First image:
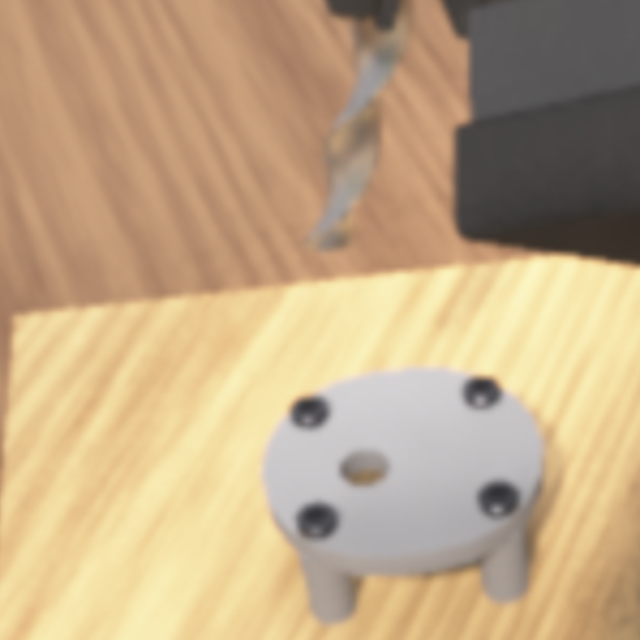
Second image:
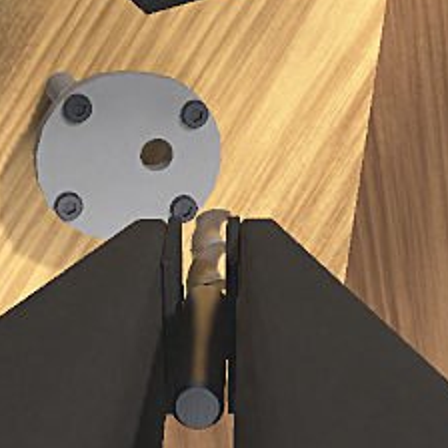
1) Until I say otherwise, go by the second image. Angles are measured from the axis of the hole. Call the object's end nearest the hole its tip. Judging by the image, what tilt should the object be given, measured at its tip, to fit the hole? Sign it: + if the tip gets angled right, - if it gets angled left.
-18°
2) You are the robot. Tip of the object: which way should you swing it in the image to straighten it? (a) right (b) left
b
